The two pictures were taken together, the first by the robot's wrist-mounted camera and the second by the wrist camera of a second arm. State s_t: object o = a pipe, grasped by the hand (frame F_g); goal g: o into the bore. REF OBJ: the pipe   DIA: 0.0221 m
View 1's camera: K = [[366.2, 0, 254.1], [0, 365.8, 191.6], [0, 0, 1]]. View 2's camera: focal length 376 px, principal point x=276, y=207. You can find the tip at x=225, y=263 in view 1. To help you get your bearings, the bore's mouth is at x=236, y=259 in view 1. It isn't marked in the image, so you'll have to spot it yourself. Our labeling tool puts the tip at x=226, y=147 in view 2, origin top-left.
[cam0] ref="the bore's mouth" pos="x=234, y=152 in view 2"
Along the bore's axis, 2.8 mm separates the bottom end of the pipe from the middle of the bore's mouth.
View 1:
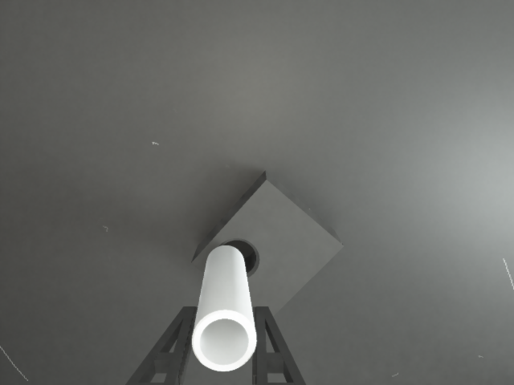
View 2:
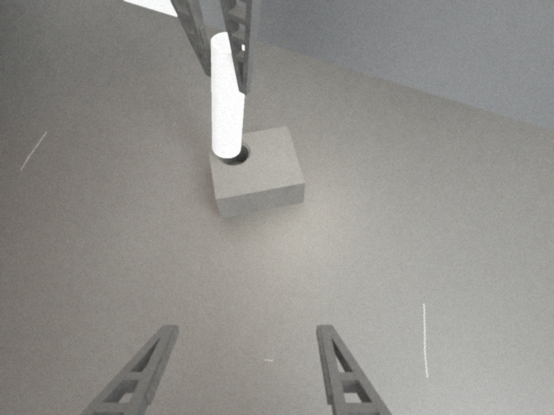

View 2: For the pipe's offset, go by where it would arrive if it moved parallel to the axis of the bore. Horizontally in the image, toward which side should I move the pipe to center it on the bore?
The right.

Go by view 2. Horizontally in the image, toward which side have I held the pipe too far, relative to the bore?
The left.

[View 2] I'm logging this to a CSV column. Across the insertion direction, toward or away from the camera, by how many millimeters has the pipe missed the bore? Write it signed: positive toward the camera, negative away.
-4.0

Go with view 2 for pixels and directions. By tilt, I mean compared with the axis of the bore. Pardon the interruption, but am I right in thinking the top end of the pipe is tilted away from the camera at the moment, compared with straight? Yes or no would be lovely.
Yes

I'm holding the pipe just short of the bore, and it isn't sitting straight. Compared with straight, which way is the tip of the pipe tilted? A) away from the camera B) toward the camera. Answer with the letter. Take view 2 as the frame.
B

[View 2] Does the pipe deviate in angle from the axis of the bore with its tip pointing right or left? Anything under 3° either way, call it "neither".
Left

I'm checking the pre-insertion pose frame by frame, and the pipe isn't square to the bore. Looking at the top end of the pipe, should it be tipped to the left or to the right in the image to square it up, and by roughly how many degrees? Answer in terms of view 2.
To the left, about 9°
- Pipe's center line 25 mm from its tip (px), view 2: x=227, y=123
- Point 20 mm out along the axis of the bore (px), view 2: x=231, y=135
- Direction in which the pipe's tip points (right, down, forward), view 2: [-0.13, 0.59, 0.79]
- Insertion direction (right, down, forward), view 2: [0.02, 0.54, 0.84]
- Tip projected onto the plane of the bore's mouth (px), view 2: x=226, y=150
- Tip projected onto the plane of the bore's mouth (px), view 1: x=225, y=261

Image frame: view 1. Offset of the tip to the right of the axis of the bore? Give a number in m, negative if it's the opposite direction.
-0.0062

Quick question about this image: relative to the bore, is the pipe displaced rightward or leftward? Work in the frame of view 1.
It's displaced leftward.

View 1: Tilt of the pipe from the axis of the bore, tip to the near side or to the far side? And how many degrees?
9° to the far side
